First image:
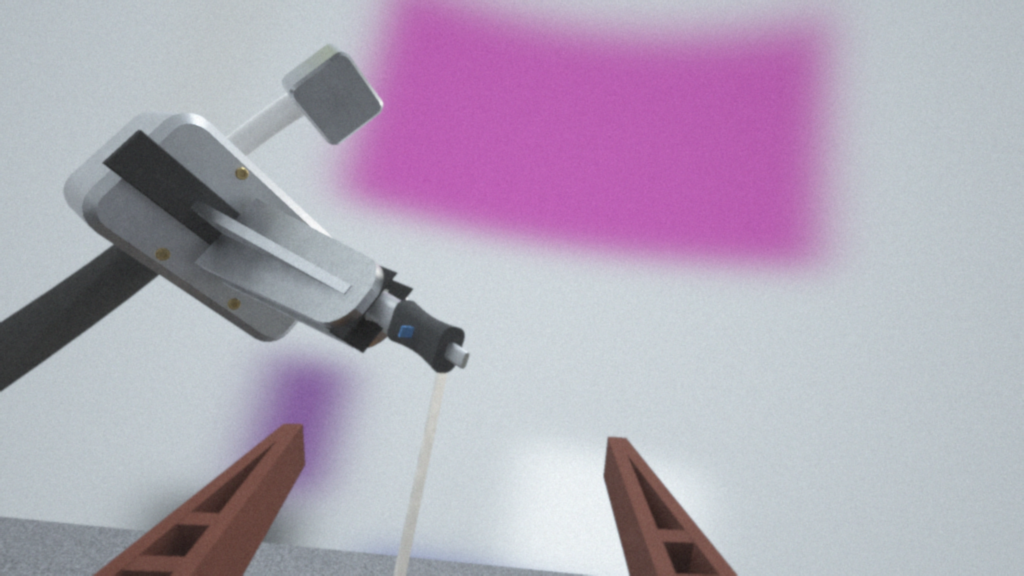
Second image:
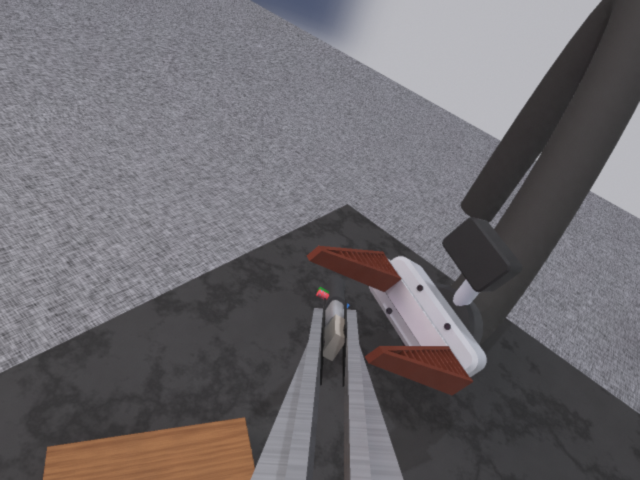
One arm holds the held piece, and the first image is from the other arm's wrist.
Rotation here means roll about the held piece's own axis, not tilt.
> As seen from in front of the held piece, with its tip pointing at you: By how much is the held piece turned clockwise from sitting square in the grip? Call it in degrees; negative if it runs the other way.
-28.9
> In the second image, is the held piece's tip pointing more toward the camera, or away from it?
Away
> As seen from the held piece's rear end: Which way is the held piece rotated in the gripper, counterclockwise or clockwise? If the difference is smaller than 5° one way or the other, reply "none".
Clockwise
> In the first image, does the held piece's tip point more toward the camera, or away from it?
Toward
